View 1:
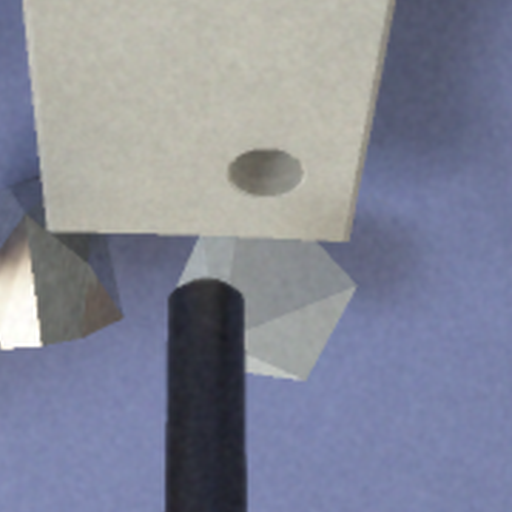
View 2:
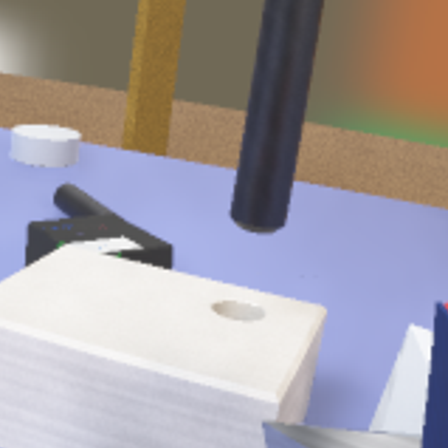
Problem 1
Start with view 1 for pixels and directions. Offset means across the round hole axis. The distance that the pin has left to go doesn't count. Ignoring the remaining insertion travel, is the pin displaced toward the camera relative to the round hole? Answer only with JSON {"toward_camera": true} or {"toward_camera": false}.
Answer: {"toward_camera": false}

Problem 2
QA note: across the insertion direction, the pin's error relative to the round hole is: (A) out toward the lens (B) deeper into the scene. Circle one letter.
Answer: B

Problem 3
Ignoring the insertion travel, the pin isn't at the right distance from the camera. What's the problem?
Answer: It's too far from the camera.

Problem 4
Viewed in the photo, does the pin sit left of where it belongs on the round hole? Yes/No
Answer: Yes

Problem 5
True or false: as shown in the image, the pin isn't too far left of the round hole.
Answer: False

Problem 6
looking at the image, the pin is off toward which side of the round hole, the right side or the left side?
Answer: the left side
